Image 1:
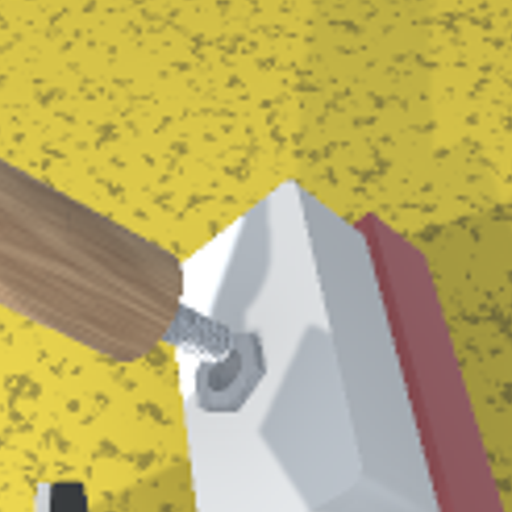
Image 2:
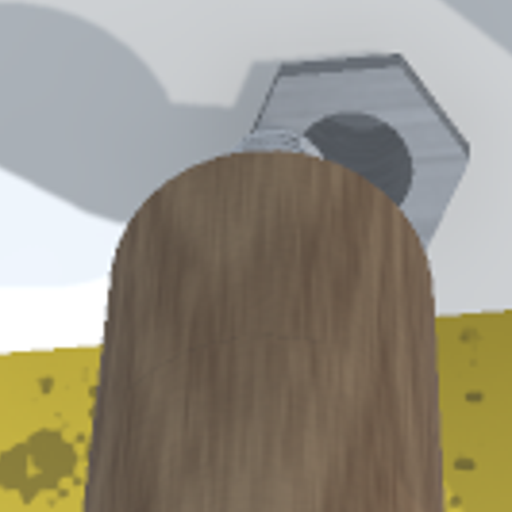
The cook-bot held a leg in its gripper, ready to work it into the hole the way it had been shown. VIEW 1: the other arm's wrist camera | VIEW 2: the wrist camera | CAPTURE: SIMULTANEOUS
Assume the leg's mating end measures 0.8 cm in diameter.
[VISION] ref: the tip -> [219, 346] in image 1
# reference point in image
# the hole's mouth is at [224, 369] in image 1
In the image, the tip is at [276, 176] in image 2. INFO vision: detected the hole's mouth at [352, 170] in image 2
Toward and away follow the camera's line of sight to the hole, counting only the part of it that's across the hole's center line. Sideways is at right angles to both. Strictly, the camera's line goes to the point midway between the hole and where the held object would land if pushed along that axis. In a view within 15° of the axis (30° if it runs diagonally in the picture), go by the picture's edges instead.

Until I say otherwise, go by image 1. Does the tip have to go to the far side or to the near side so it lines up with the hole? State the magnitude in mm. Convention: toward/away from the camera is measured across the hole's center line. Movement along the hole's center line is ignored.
Near side, 4 mm

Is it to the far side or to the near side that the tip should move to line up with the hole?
Near side

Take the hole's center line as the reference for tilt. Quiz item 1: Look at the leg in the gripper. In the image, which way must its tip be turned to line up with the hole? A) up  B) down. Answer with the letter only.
B

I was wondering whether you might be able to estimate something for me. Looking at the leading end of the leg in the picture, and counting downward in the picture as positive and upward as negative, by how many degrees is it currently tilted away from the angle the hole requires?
-3°
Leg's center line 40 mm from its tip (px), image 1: [57, 262]
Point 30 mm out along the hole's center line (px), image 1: [109, 301]
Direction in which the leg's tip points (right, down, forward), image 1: [0.76, 0.30, 0.57]
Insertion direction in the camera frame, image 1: [0.73, 0.35, 0.58]
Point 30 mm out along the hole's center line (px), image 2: [336, 343]
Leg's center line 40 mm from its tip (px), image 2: [267, 443]
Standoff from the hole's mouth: 1 mm
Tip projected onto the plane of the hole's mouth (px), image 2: [276, 172]
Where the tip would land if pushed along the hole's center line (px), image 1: [222, 347]

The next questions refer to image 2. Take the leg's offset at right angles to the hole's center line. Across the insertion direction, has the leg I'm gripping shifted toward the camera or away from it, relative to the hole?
It has shifted away from the camera.

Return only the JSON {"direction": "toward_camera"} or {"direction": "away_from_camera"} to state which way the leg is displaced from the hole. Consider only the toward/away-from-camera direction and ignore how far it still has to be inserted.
{"direction": "away_from_camera"}
